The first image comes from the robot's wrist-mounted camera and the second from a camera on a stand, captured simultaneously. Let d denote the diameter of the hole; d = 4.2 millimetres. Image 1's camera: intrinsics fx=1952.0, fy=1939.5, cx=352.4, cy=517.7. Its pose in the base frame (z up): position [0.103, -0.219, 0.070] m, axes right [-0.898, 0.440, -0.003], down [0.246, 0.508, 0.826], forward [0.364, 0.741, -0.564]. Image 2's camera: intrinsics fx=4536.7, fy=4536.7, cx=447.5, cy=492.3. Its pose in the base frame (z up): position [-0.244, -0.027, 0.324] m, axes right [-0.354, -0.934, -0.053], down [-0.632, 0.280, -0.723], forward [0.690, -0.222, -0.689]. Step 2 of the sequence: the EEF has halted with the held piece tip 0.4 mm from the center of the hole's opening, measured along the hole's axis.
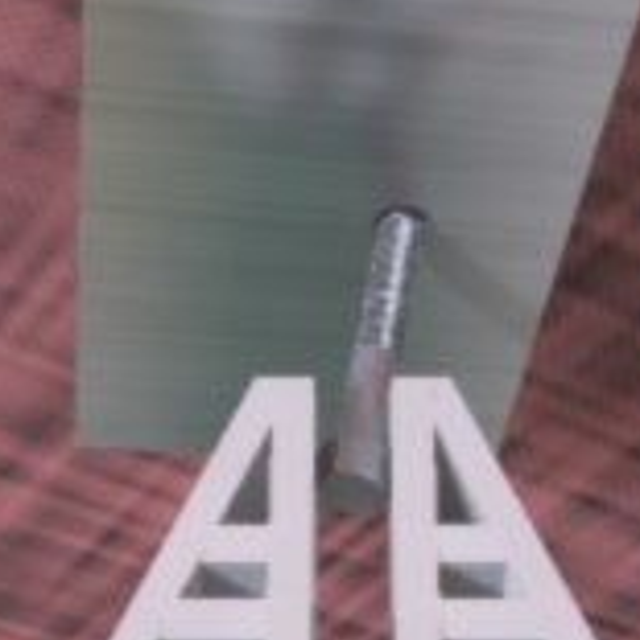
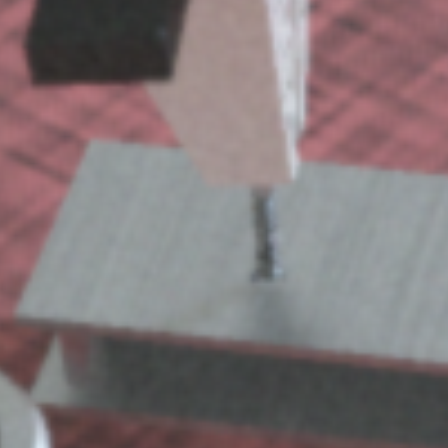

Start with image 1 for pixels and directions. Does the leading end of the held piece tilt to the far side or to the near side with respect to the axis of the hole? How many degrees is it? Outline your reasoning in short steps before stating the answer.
If it were straight, the held piece would be seen about 47° from end-on
It's seen about 48° from end-on
Its rear end leans 48 - 47 = 1° to the far side, so its leading end points to the near side
Final answer: near side, 1 degree

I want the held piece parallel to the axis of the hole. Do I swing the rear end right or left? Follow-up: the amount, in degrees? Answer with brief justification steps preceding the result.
Leading end at [401, 228]
20 mm back along its center line: [354, 470]
If it were straight, that would be at [405, 472]
The difference has a component of 51.6 px left
At about 16.48 px/mm, that's 51.6 / 16.48 = 3.1 mm
Its rear end leans asin(3.1 / 20) = 9° that way, so its leading end points right
Final answer: right, 9 degrees

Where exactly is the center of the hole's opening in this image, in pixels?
[401, 227]

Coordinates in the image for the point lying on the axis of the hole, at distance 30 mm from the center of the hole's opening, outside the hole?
[407, 609]

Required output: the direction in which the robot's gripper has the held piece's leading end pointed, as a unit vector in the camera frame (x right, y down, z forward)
[0.16, -0.82, 0.55]

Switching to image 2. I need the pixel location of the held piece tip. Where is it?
[269, 275]

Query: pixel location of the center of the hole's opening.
[267, 277]

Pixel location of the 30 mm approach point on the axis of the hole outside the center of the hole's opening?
[246, 74]

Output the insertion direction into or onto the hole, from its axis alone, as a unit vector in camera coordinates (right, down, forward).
[0.05, 0.72, 0.69]

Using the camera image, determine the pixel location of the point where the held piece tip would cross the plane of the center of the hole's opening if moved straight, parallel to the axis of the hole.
[270, 277]

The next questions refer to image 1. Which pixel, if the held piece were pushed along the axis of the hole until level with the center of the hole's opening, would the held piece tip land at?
[401, 224]

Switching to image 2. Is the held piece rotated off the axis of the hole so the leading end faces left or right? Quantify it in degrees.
left, 1 degree
